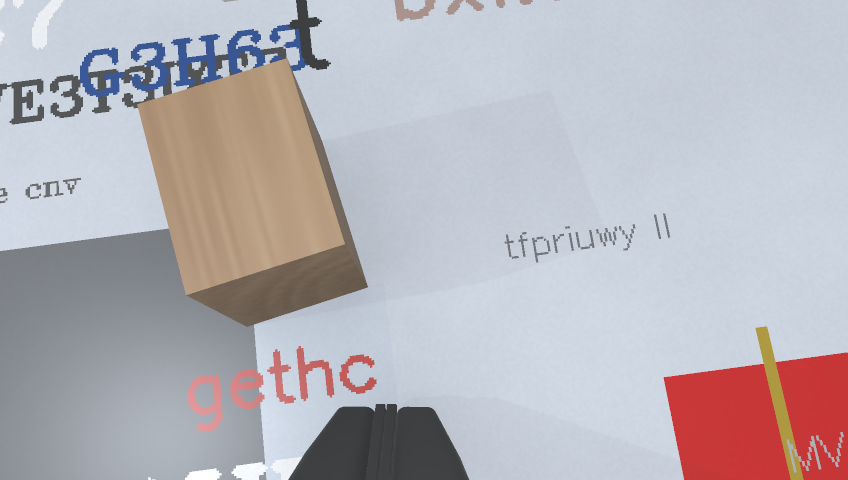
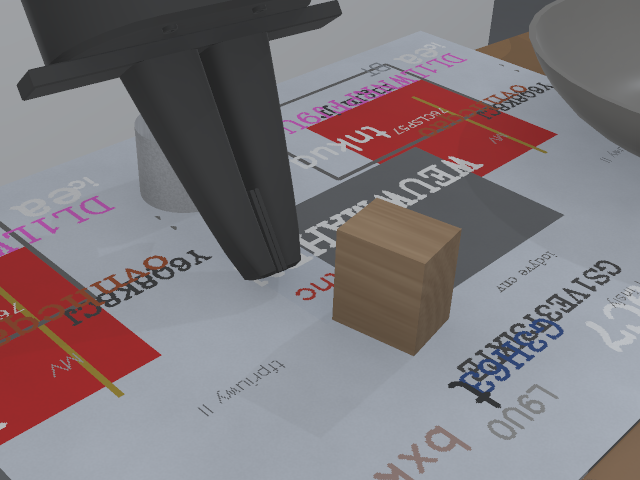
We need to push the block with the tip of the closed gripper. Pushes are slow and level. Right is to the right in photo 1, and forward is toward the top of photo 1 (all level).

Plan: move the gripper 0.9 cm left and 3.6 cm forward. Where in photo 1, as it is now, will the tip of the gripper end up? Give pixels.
[344, 238]

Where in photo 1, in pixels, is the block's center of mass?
[265, 205]

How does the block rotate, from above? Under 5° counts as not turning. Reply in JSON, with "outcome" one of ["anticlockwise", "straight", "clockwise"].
{"outcome": "anticlockwise"}
